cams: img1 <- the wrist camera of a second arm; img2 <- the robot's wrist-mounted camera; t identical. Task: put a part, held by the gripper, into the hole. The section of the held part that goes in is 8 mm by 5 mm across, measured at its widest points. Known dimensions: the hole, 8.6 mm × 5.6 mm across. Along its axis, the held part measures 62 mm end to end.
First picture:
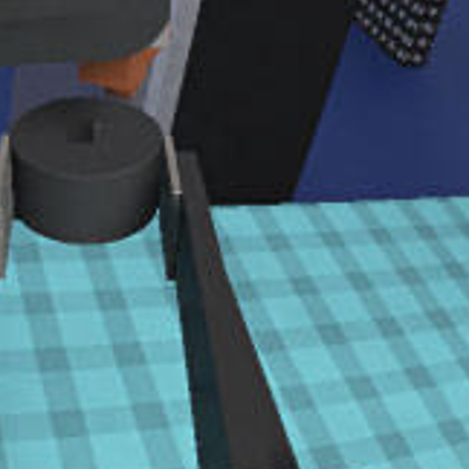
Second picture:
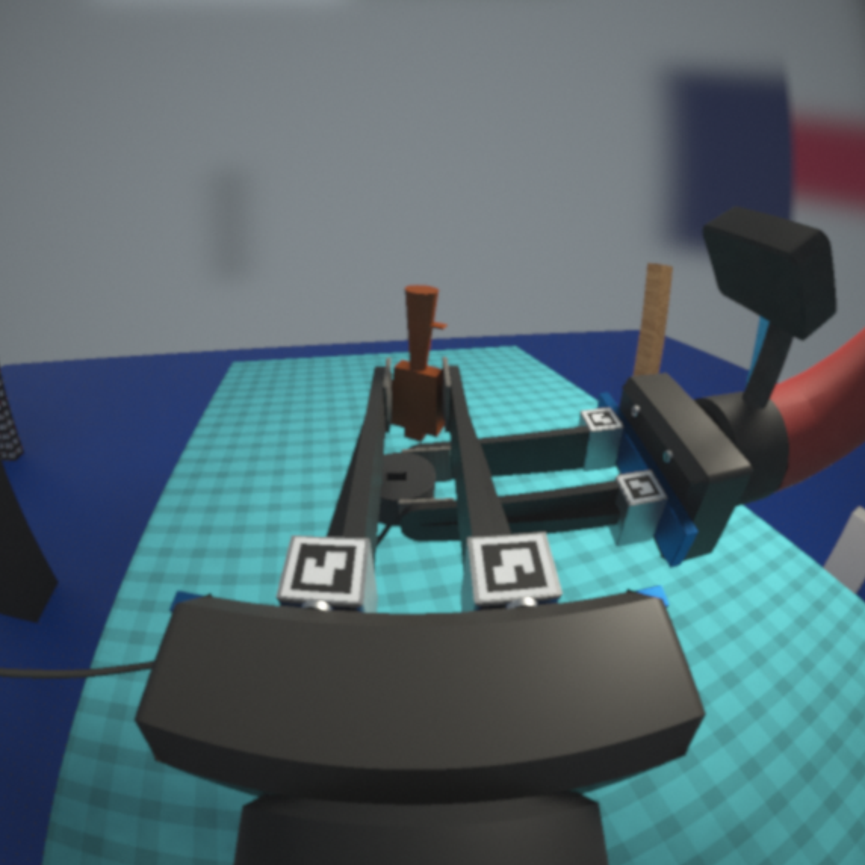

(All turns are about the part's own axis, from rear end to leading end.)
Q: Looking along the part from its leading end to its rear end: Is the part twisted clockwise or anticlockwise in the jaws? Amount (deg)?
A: 24.2° anticlockwise
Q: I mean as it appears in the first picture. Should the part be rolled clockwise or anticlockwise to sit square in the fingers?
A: anticlockwise
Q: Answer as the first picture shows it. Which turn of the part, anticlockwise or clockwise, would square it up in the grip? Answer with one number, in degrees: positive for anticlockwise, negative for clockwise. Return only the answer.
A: 24.2
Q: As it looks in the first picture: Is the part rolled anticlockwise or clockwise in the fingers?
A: clockwise
